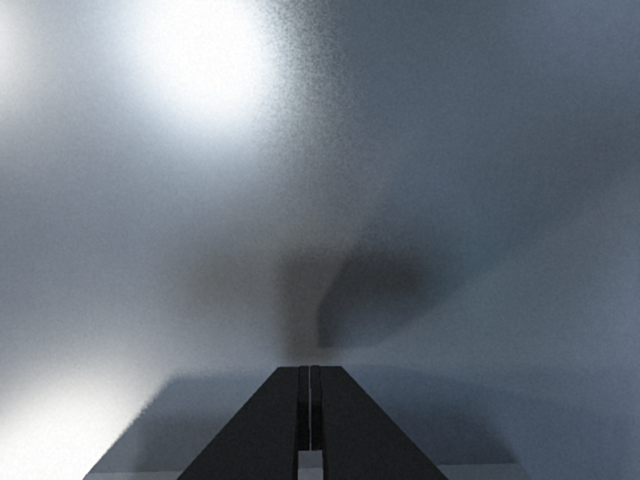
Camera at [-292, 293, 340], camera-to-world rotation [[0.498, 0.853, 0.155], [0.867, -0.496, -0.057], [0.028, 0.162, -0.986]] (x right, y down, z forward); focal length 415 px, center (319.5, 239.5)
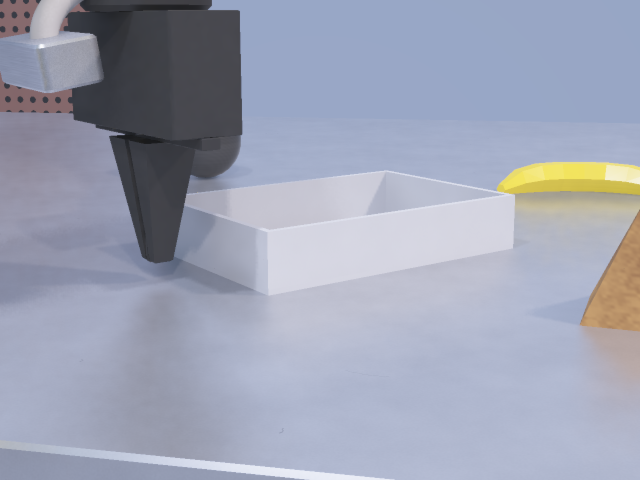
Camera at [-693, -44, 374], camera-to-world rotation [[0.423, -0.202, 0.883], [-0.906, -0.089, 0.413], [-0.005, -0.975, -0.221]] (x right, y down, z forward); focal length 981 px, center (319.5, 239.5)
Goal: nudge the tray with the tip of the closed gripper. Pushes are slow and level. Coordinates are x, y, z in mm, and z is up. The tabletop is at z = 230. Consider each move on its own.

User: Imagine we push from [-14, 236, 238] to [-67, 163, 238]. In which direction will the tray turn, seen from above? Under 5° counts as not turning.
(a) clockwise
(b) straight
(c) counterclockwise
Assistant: a

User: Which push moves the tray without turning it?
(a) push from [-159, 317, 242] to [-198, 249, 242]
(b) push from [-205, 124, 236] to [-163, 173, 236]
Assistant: (b)

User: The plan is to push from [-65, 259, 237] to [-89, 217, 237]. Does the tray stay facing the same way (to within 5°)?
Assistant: No.

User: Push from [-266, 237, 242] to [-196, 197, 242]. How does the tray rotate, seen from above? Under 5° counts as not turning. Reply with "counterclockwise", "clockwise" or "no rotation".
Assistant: counterclockwise

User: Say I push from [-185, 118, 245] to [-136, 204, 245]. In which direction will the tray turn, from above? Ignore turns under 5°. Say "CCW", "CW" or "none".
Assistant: none
